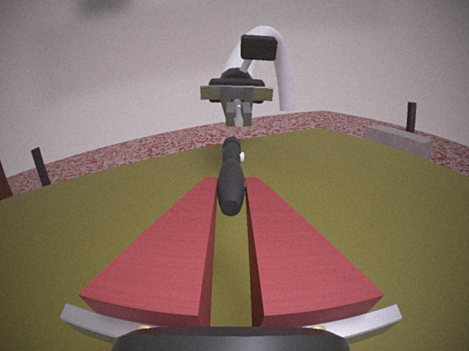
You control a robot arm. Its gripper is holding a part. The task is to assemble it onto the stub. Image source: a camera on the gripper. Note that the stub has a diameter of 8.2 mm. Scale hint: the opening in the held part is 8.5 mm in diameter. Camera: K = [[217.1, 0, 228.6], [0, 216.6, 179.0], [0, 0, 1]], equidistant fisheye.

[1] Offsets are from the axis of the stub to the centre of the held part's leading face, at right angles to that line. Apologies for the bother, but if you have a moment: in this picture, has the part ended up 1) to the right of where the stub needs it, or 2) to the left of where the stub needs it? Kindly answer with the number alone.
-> 2

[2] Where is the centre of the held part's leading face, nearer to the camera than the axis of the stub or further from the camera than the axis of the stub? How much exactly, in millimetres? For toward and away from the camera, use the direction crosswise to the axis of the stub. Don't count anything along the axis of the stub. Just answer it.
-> 0.5 mm nearer

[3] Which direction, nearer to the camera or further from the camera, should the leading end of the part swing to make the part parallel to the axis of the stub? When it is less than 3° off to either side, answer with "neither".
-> neither

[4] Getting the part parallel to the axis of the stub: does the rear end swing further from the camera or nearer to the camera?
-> further
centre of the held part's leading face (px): [231, 144]
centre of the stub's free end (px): [239, 123]
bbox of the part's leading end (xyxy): [223, 136, 240, 152]
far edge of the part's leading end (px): [232, 152]
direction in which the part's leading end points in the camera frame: [0.02, -0.48, 0.88]

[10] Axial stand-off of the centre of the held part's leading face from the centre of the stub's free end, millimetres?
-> Hard to tell from this far: about 53 to 77 mm. A closer look would settle it.
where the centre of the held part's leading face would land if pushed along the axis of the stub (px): [231, 123]
